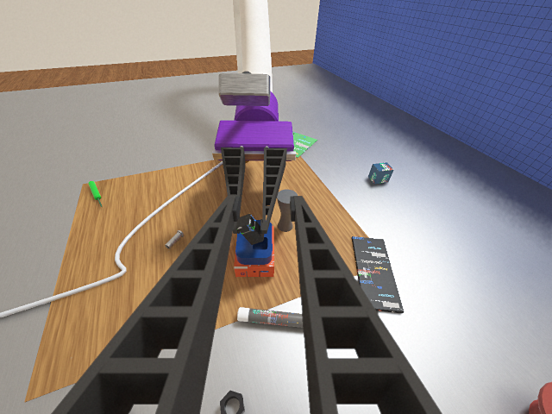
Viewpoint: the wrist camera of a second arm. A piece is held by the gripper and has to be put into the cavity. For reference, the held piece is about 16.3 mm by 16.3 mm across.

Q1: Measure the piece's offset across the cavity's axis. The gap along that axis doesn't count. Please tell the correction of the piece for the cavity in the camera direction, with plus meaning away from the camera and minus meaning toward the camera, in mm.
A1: +6.0 mm
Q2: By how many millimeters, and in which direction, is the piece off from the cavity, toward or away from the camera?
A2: 6.0 mm toward the camera
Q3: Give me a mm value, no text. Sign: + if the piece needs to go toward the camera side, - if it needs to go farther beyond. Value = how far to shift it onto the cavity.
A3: -6.0
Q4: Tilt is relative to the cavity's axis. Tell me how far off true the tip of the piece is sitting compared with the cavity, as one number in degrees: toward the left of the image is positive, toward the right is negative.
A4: -28.0°
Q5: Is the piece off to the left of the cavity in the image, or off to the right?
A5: It's off to the left.
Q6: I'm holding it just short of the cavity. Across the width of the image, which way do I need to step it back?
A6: To the right.
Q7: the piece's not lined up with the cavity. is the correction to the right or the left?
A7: to the right
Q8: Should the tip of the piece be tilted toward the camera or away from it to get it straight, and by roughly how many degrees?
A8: Away from the camera, 11.5°
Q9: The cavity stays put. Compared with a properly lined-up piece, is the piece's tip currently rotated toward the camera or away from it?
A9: The tip is rotated 11.5° toward the camera.
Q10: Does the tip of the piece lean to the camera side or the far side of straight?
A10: It leans to the camera side, by 11.5°.
